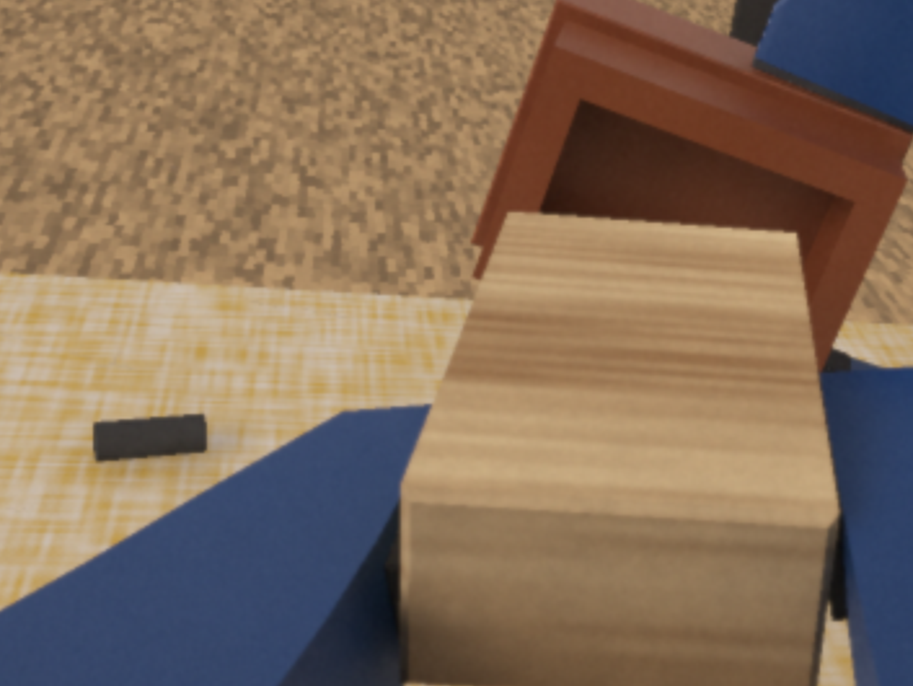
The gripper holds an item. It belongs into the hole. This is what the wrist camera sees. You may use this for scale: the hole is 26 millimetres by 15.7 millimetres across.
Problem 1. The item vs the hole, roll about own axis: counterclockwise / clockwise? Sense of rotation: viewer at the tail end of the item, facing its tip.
counterclockwise
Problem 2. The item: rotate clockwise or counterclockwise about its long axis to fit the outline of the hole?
clockwise
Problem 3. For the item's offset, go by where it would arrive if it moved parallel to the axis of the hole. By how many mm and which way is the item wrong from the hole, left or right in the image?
3 mm left
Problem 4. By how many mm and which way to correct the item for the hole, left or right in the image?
3 mm right
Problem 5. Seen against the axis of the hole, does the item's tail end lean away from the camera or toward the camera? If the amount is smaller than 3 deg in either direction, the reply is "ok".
ok
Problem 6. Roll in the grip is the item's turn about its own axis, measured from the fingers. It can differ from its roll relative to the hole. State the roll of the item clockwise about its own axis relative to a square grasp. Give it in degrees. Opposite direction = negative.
9.4
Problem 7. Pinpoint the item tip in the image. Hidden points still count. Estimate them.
(648, 291)
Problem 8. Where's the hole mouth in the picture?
(688, 229)
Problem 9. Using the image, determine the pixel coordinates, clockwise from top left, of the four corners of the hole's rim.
(580, 98), (855, 202), (788, 351), (522, 256)
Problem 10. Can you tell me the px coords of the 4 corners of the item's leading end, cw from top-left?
(516, 216), (787, 237), (774, 363), (512, 345)
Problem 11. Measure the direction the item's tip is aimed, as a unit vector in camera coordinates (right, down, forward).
[-0.03, -0.36, 0.93]
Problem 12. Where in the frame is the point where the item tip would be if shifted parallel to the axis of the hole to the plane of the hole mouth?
(655, 228)
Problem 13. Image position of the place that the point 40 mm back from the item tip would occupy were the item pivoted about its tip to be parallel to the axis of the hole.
(616, 566)
